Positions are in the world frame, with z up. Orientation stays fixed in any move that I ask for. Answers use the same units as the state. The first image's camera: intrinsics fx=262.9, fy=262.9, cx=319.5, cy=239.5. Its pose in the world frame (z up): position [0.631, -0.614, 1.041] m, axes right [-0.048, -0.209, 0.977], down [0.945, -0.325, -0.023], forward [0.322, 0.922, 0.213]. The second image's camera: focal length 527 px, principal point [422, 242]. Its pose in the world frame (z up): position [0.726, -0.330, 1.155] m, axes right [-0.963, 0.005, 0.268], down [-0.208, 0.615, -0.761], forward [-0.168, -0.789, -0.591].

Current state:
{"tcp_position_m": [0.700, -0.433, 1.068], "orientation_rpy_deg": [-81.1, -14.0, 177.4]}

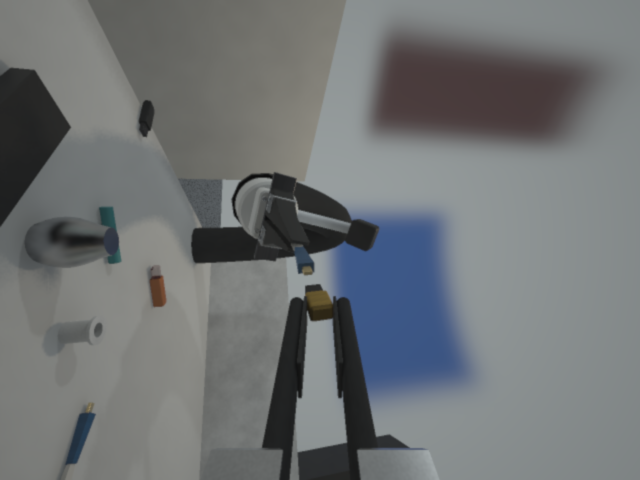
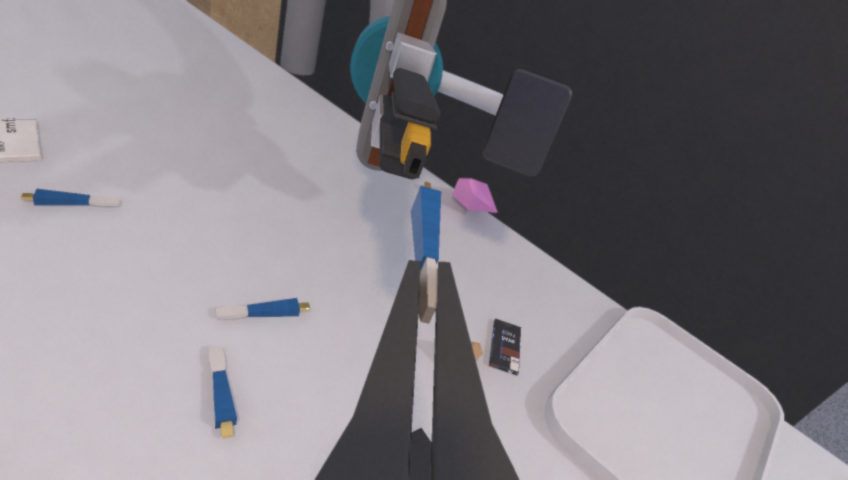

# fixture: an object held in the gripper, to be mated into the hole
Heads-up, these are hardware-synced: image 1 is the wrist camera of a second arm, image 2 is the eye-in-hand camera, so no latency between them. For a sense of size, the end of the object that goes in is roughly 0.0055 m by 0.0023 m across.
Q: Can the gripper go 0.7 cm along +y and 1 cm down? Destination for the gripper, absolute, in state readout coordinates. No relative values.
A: [0.700, -0.426, 1.058]
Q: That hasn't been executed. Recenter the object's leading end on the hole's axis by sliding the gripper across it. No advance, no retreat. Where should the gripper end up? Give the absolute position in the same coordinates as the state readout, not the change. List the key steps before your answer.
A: Now at [0.700, -0.433, 1.068]
Move by [0.004, 0.000, 0.001]
x: 0.700 + 0.004 = 0.704
y: -0.433 + 0.000 = -0.433
z: 1.068 + 0.001 = 1.069
Final answer: [0.704, -0.433, 1.069]
